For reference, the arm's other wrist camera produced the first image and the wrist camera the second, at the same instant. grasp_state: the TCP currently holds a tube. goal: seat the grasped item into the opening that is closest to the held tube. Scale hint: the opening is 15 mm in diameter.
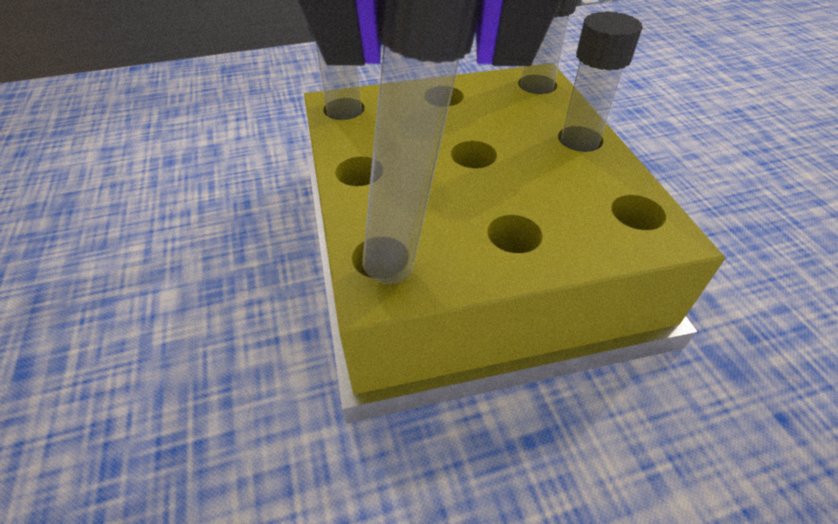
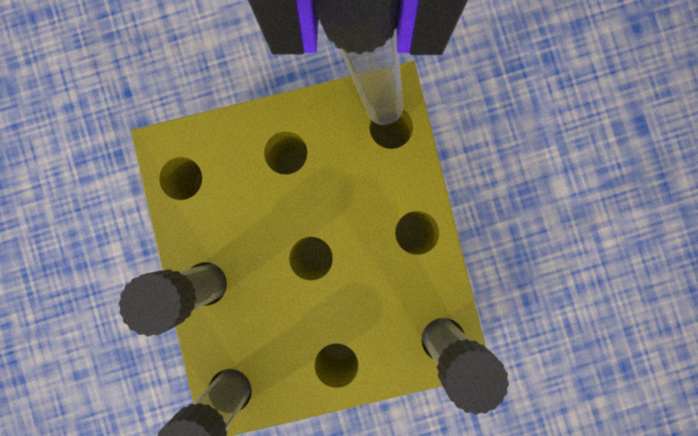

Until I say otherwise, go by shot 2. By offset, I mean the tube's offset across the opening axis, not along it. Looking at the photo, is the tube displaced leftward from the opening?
Yes
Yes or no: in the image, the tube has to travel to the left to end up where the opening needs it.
No
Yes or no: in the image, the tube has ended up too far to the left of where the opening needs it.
Yes
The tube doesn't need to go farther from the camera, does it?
No, it doesn't.
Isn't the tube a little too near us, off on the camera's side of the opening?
No
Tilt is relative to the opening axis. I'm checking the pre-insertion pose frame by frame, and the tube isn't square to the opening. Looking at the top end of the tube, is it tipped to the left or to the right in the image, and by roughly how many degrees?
To the left, about 9°
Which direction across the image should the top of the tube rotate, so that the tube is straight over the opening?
Right
